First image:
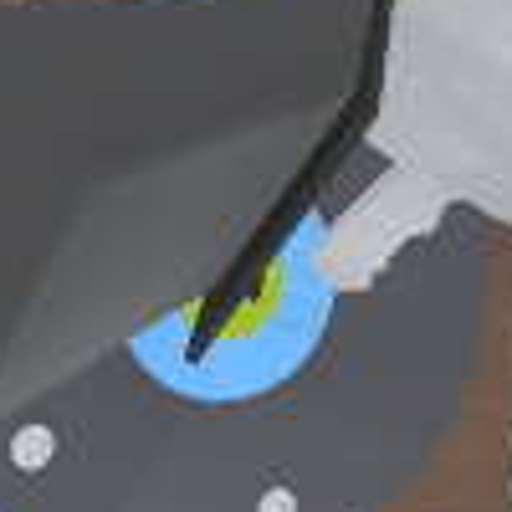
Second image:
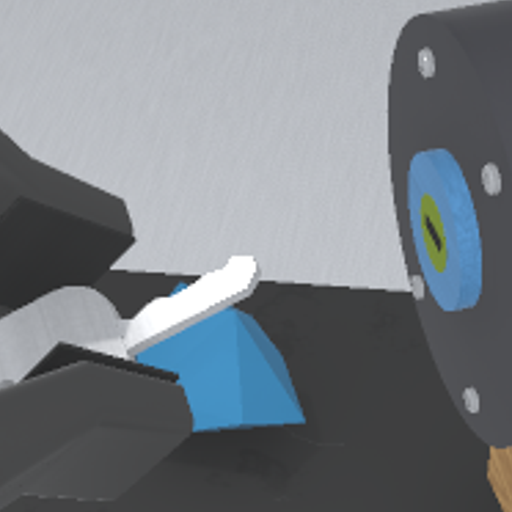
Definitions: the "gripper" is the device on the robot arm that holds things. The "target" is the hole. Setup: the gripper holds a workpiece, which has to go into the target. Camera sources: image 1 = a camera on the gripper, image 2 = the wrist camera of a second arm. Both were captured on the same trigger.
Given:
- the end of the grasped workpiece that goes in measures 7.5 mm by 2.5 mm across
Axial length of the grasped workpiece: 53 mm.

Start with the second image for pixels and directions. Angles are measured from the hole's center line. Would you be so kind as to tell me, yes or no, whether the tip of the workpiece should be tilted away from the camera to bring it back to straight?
Yes
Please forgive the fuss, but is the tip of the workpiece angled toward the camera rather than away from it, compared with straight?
Yes
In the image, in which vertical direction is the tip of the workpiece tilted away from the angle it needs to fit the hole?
Up
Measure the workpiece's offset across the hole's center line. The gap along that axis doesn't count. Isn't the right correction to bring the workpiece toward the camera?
Yes
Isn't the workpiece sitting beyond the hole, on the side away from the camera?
Yes
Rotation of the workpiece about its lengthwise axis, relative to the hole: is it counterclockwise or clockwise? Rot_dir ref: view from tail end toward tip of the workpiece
clockwise
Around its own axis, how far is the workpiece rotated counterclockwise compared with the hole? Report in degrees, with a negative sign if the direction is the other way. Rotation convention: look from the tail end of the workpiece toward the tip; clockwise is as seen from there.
-10
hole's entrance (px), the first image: (231, 281)
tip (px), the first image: (335, 274)
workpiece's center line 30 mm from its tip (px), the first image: (472, 150)
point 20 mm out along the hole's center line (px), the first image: (271, 285)
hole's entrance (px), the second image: (433, 233)
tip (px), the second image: (257, 265)
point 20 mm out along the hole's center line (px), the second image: (319, 257)
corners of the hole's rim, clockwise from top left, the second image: (426, 210), (441, 241), (440, 255), (425, 224)
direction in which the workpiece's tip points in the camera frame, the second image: [0.89, -0.44, -0.10]
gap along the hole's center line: 30 mm
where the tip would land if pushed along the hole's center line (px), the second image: (426, 230)
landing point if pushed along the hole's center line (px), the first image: (264, 269)
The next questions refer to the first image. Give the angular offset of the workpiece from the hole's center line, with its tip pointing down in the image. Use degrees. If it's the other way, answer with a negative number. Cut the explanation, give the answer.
21
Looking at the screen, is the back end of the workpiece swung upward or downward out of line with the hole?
upward
